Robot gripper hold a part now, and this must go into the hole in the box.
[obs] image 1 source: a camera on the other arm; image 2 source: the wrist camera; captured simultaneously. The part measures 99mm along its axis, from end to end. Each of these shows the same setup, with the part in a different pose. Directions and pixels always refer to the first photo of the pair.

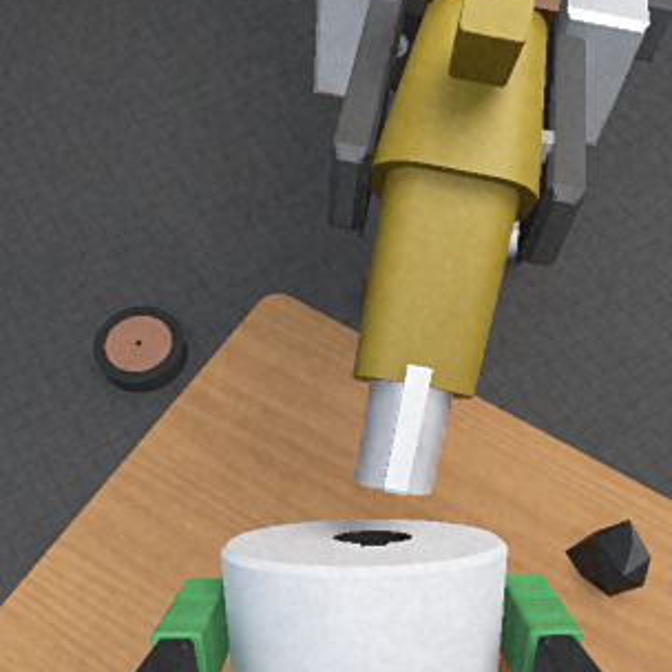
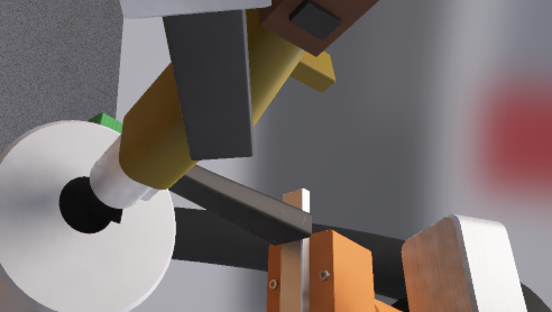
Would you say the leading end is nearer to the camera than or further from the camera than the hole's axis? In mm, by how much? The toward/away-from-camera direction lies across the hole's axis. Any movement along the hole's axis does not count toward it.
nearer, 3 mm
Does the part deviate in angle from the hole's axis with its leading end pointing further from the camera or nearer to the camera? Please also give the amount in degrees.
further, 0.4°

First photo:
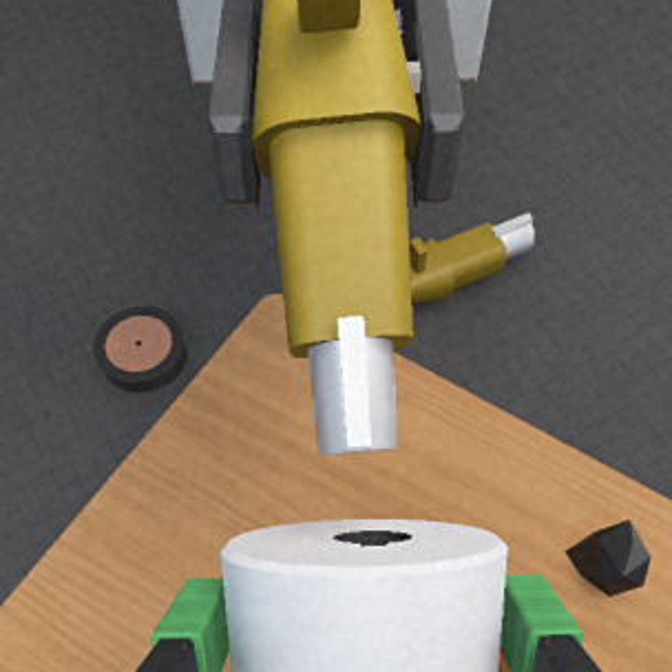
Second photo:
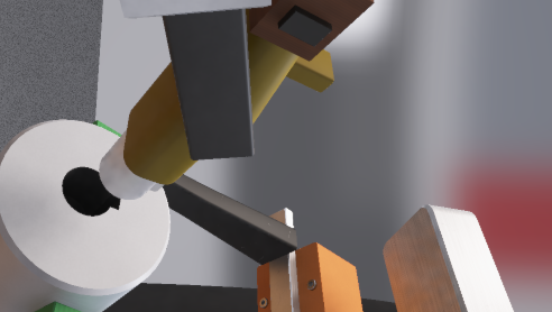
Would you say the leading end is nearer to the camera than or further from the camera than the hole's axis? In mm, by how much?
nearer, 4 mm
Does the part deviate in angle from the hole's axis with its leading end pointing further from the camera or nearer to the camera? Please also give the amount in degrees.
nearer, 2.4°

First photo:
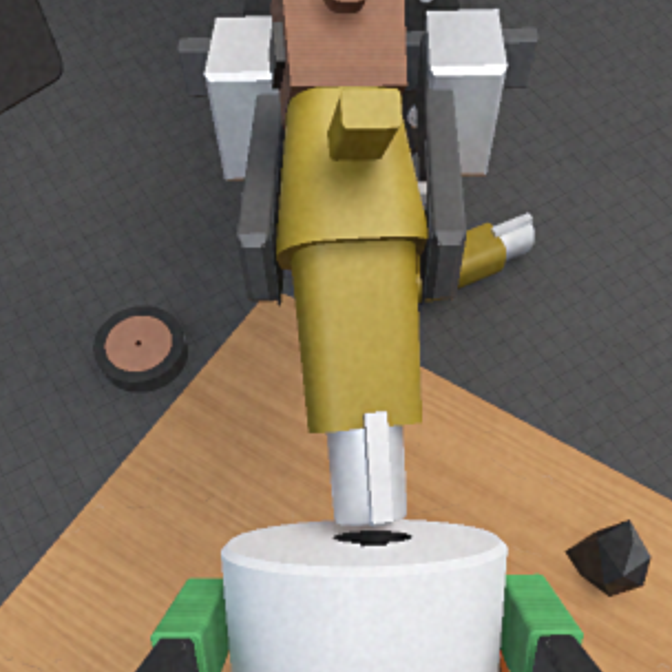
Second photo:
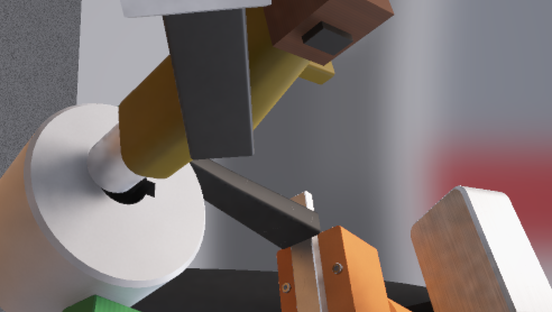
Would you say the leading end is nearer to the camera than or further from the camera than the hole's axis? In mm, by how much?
further, 6 mm
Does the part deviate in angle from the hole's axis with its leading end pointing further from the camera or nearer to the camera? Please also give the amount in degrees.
further, 1.7°

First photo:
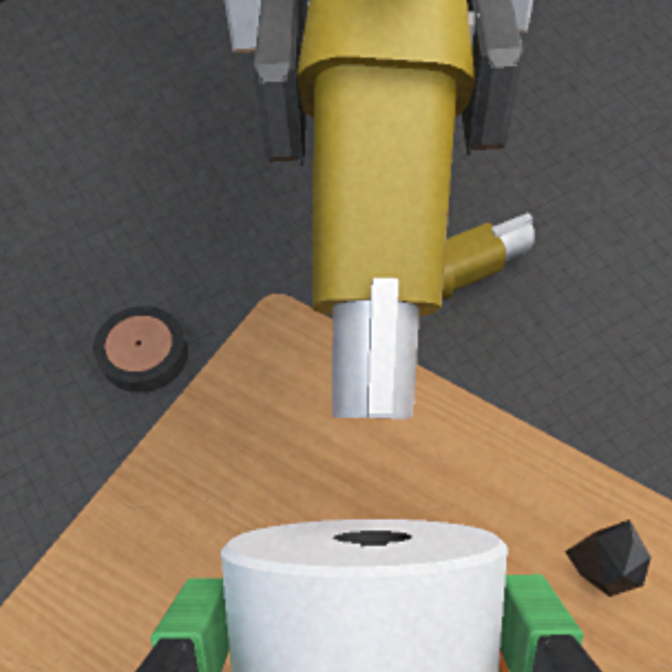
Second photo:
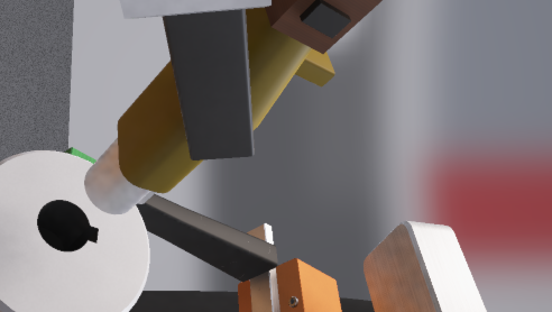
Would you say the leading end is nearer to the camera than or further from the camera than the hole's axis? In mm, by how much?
nearer, 3 mm
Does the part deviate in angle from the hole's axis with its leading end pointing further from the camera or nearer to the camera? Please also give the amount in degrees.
further, 1.4°

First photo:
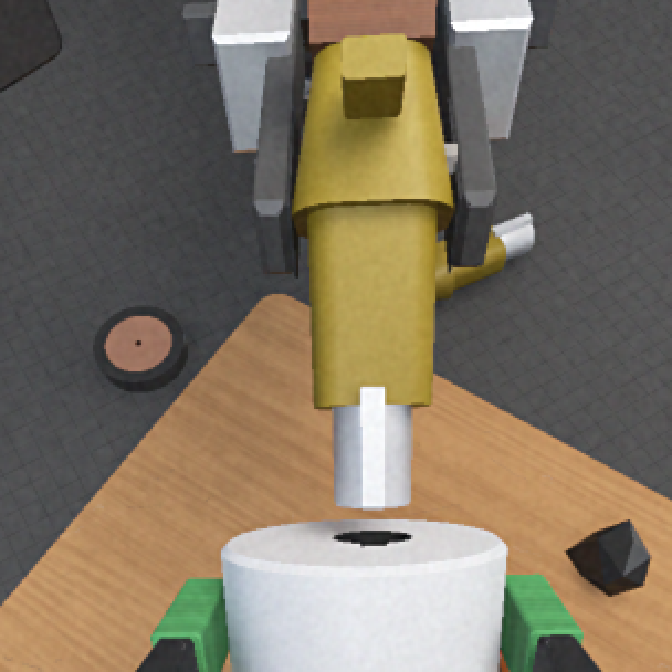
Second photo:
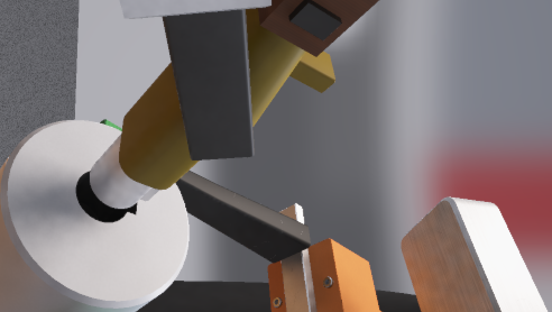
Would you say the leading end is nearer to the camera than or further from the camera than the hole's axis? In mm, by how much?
0 mm
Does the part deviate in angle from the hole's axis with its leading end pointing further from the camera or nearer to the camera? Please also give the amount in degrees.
0.0°
